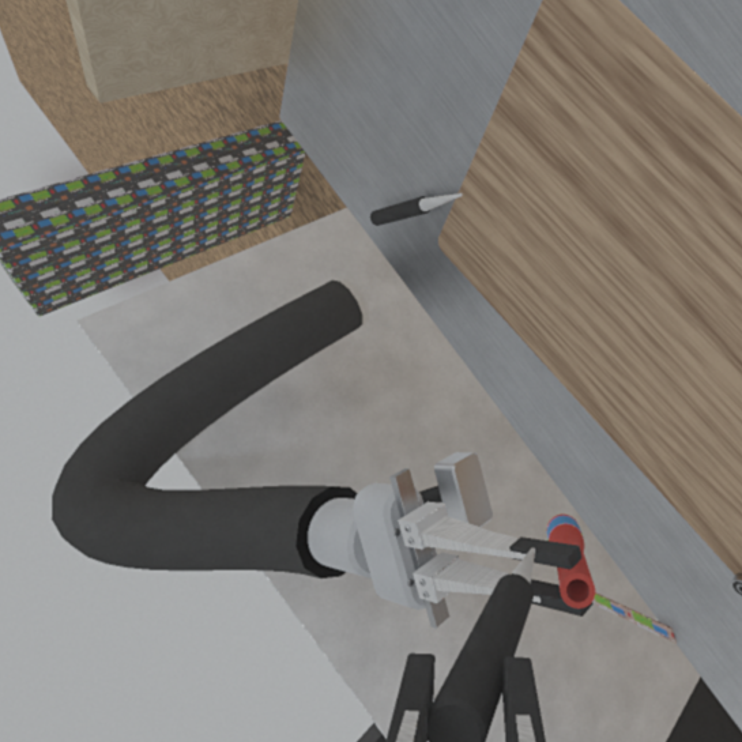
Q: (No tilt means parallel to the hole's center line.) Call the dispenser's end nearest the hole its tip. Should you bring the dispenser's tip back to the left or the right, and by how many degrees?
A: The left, 9°

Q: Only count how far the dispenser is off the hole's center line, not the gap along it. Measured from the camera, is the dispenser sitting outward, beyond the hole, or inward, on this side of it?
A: Inward

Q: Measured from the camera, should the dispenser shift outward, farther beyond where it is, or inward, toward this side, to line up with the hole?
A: Outward

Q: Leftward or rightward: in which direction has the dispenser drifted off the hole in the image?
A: Leftward

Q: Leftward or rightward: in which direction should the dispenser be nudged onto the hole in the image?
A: Rightward

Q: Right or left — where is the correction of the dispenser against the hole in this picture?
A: Right

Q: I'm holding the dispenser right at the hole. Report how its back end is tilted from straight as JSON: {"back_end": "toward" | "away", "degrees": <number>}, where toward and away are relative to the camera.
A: {"back_end": "toward", "degrees": 2}

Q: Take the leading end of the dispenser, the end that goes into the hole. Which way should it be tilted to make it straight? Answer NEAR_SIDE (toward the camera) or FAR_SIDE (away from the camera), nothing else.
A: NEAR_SIDE
